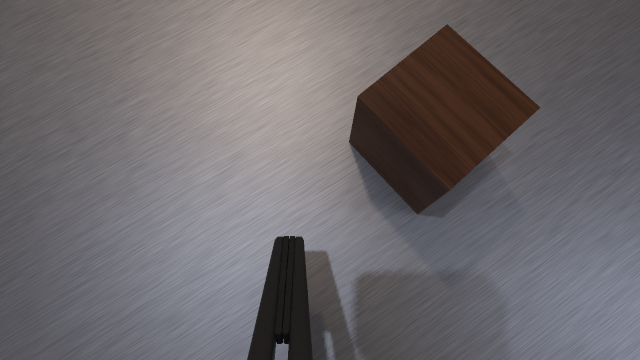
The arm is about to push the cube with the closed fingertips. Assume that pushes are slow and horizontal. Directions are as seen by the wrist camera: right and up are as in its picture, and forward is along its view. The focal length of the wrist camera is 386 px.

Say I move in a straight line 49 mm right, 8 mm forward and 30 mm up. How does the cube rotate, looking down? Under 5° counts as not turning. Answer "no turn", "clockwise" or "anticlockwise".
anticlockwise
